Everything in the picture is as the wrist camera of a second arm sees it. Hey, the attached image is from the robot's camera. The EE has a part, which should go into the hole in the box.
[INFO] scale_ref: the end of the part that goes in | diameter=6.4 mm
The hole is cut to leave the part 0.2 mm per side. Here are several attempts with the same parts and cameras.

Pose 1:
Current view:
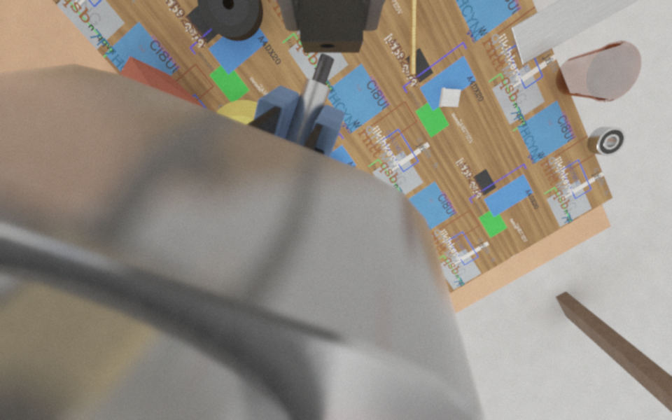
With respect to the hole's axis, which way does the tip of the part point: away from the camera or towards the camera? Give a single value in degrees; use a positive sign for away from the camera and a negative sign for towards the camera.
0.1
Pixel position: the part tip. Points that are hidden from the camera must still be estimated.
(327, 56)
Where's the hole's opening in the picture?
(327, 46)

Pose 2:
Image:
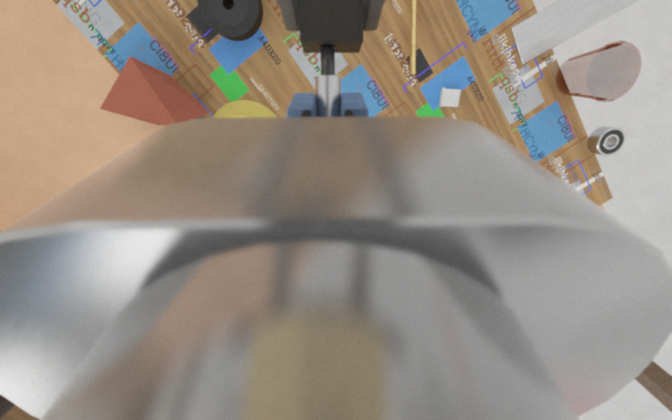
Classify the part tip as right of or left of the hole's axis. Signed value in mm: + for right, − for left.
0.0
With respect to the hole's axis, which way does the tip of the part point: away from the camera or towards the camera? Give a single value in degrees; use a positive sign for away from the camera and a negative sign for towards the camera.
0.0
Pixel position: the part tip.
(327, 48)
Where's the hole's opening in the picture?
(327, 46)
